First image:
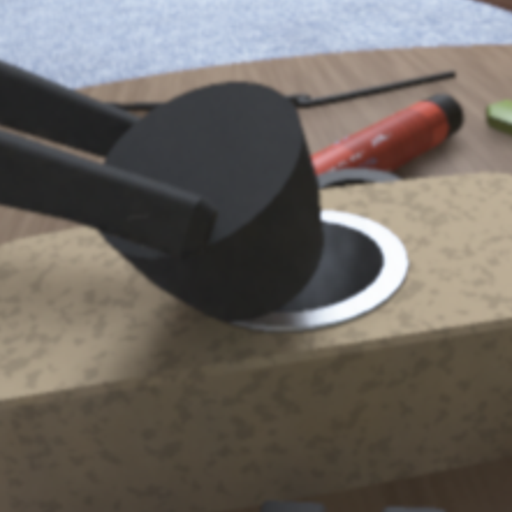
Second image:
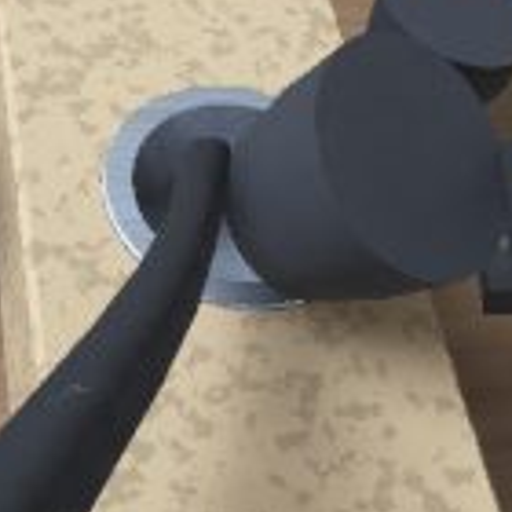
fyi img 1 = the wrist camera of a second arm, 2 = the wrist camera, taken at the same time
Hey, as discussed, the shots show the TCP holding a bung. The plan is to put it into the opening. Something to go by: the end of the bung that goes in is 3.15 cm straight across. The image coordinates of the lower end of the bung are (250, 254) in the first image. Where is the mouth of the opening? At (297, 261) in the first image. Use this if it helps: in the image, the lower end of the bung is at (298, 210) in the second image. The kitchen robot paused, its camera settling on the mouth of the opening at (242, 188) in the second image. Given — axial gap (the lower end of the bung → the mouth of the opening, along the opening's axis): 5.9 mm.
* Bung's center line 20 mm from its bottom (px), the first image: (203, 179)
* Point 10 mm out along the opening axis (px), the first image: (293, 212)
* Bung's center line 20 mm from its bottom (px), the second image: (395, 165)
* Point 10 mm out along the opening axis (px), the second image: (258, 146)
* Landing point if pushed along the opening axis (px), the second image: (287, 234)
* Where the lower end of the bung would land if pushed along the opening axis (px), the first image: (254, 283)
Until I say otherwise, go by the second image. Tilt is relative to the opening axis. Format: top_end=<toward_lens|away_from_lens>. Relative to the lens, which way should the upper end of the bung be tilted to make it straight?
top_end=away_from_lens
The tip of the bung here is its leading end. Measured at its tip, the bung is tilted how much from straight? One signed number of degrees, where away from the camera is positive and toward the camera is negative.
+5°
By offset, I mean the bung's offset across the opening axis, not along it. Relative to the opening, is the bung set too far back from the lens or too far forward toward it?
Too far forward toward the lens, 4.6 mm.
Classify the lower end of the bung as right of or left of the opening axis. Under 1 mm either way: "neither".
Right
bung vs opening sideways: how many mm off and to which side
8.7 mm, right
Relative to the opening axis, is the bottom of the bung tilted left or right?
Left
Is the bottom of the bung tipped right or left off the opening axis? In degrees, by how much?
Left, 26 deg
